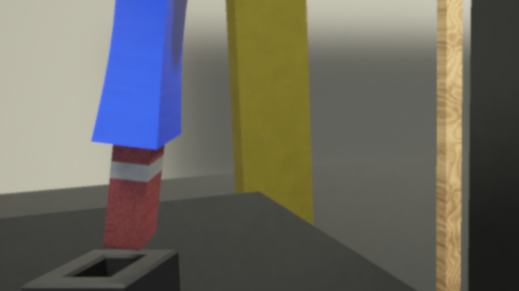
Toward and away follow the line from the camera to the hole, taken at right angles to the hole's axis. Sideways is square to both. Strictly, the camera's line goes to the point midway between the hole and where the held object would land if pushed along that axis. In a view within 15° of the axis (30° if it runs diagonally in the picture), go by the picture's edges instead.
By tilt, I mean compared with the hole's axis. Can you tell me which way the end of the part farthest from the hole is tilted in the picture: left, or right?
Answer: Right
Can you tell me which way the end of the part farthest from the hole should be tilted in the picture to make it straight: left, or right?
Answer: Left
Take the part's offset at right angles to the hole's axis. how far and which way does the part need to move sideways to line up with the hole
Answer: 3 mm left
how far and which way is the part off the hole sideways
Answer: 3 mm right
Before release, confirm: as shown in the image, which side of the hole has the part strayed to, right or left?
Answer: Right
